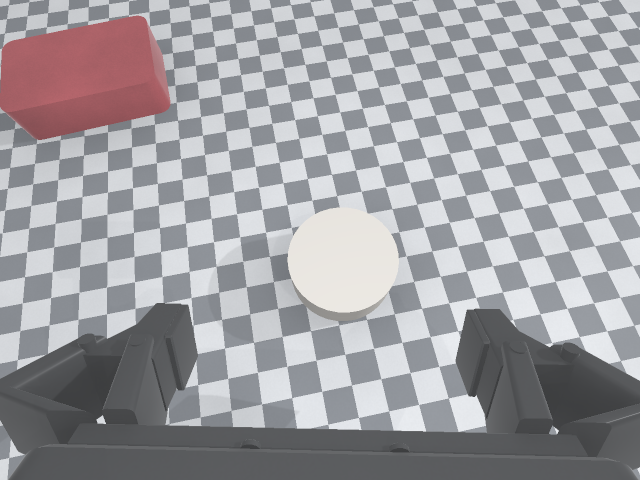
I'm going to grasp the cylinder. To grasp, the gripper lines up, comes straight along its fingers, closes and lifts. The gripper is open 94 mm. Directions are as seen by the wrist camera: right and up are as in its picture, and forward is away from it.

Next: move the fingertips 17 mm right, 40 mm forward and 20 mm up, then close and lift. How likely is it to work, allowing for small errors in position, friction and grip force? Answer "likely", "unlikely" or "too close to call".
likely
